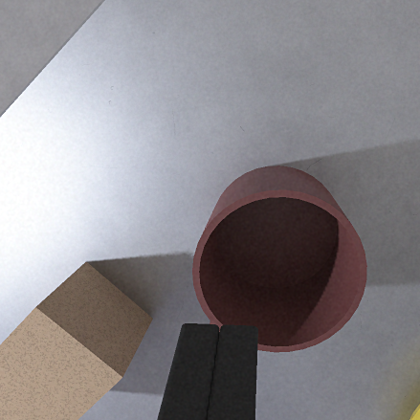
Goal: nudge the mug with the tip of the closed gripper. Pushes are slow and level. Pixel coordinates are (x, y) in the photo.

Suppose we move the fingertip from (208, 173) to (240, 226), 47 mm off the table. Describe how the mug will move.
It slides along with almost no turn.
